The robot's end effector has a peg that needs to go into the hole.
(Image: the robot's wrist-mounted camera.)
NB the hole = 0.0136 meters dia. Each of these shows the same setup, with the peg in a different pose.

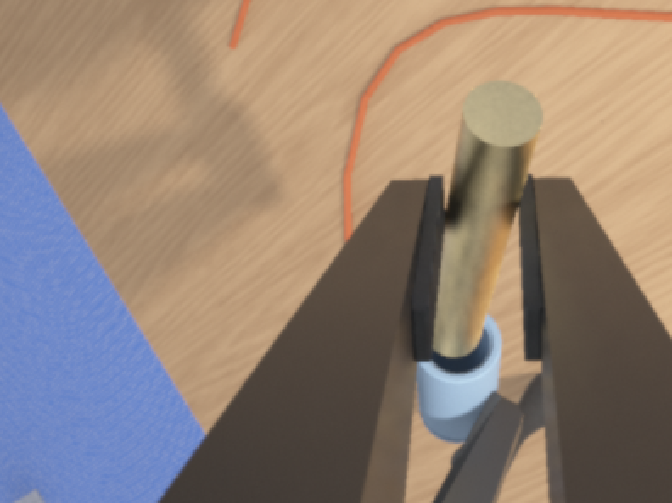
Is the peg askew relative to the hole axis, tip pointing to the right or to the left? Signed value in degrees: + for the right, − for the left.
-5
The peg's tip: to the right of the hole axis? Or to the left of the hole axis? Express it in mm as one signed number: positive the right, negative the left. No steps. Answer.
-0.9

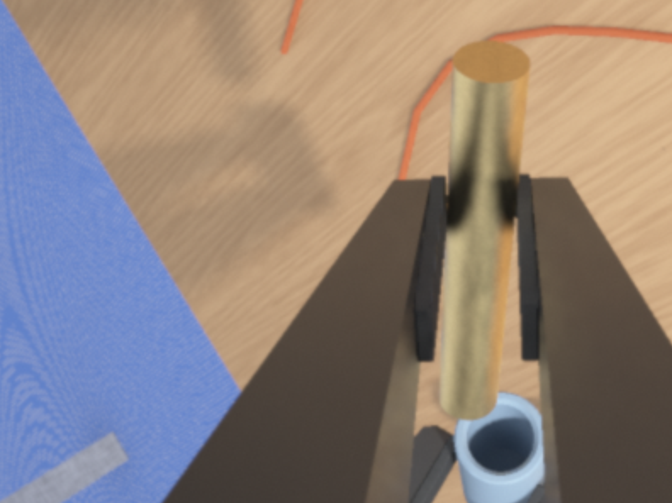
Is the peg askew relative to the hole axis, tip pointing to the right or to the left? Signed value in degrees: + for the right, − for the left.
-6
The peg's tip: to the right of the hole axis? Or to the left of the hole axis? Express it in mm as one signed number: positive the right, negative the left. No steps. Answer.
-5.6

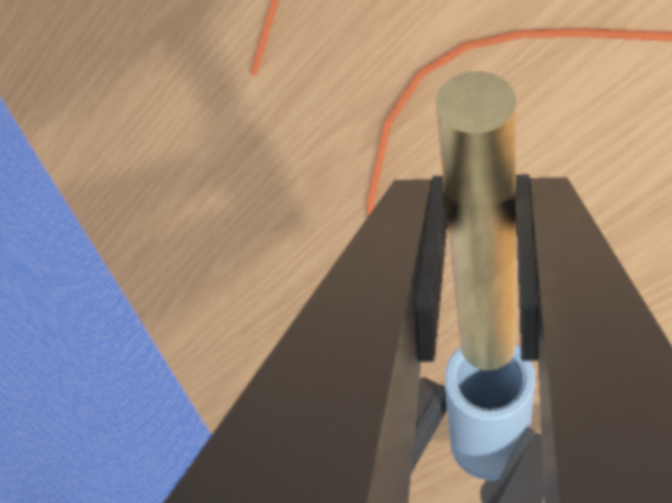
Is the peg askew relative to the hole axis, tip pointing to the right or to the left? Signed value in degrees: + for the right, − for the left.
1
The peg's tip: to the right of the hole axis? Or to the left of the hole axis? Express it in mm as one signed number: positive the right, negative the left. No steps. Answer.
-0.4

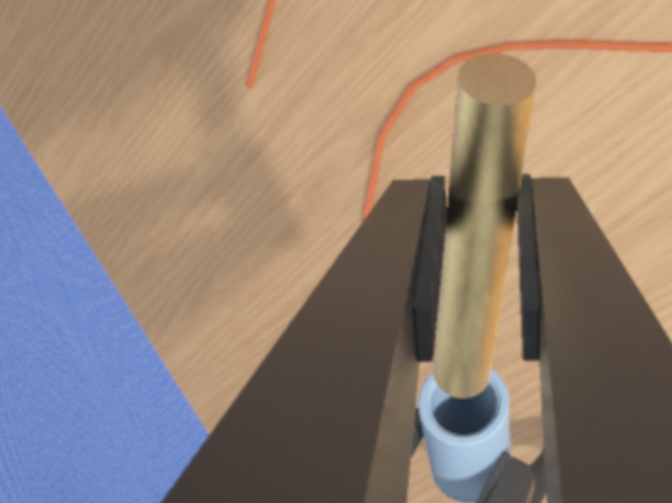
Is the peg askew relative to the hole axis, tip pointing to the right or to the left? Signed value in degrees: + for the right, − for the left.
-7
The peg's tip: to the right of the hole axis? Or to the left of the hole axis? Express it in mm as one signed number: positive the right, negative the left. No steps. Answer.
0.2

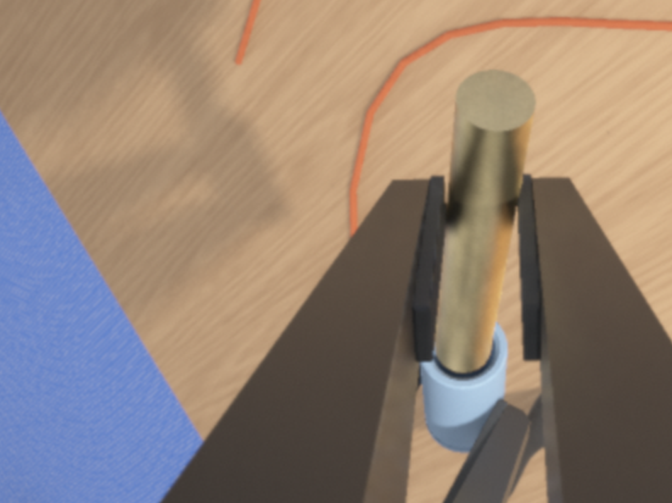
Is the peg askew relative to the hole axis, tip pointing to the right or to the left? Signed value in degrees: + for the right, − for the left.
-4
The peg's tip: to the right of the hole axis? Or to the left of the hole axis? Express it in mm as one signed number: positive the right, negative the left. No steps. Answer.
-0.1

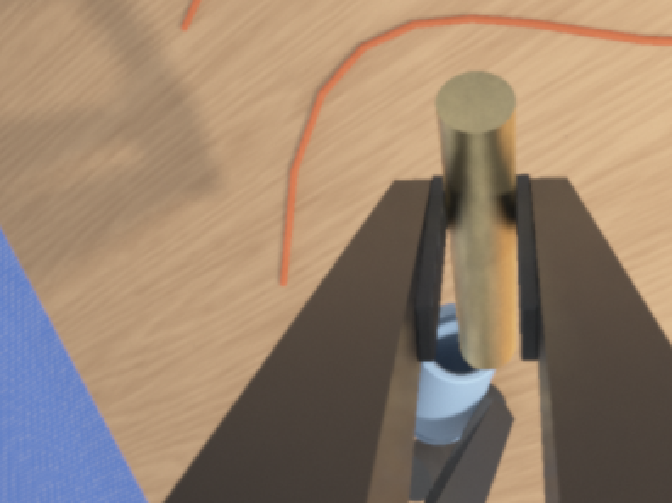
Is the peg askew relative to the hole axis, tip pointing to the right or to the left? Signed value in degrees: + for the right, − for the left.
10
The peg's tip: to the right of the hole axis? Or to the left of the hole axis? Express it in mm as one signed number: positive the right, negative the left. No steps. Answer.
5.7

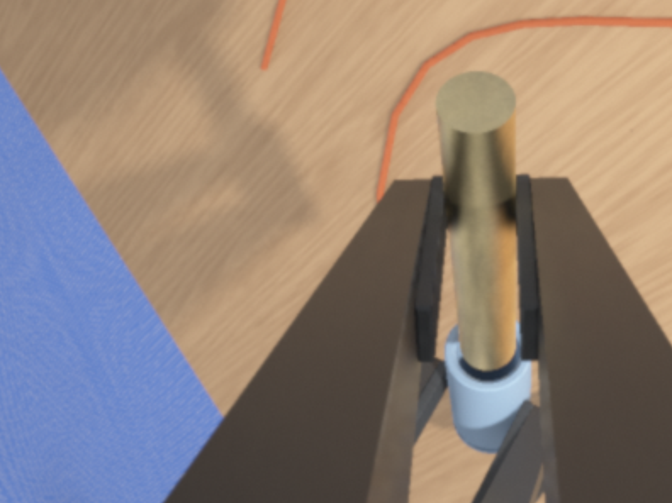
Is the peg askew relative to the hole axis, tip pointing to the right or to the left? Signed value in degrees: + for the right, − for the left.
0
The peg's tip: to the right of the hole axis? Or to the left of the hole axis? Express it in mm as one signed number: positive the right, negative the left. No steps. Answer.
0.0

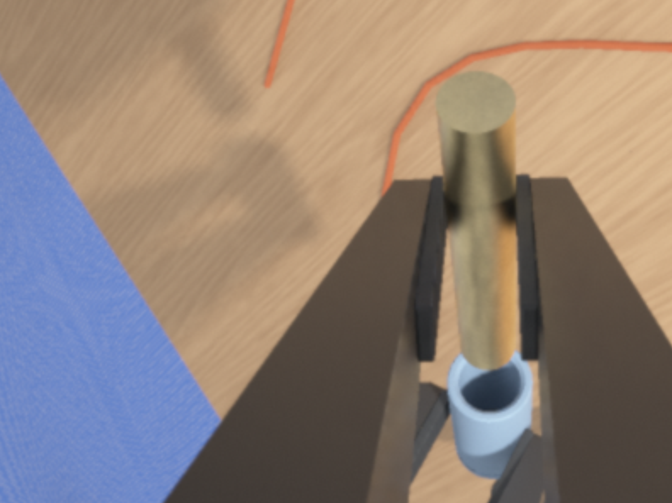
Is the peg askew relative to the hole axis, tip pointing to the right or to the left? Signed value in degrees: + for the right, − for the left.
0
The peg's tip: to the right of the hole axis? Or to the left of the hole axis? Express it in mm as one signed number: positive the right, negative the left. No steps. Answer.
0.0
